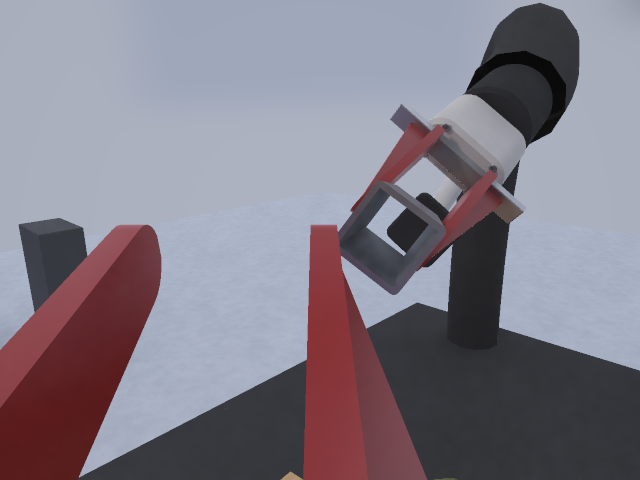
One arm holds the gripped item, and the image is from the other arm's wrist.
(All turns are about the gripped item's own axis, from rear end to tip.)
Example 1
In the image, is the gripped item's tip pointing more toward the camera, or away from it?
Toward

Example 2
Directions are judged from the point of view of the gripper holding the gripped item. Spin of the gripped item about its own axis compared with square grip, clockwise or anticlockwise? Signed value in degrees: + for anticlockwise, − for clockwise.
-5

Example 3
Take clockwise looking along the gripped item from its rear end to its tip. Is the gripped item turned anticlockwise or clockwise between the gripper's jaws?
Clockwise
